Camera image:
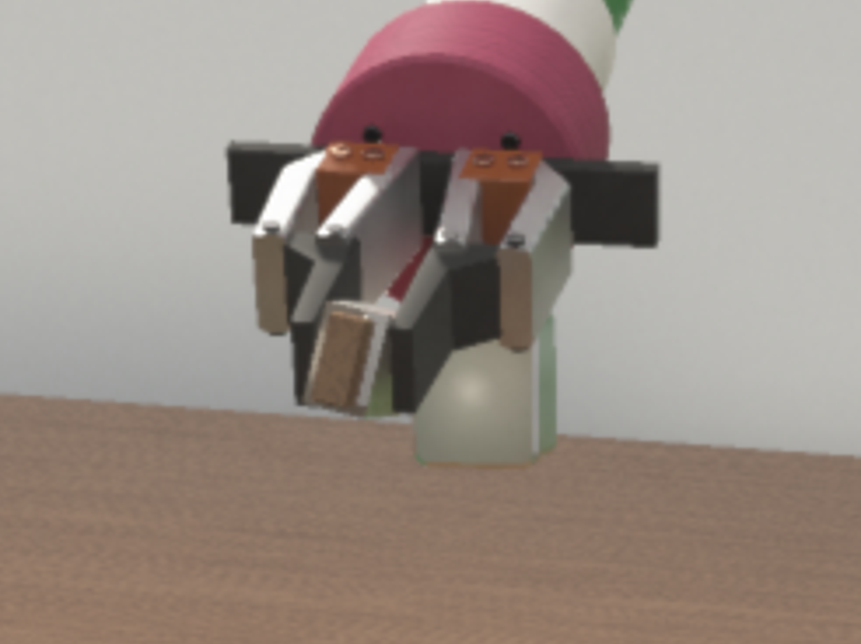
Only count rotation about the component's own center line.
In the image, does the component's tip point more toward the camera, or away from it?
toward
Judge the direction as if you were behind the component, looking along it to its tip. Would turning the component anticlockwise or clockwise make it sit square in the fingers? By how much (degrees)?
clockwise, 10°
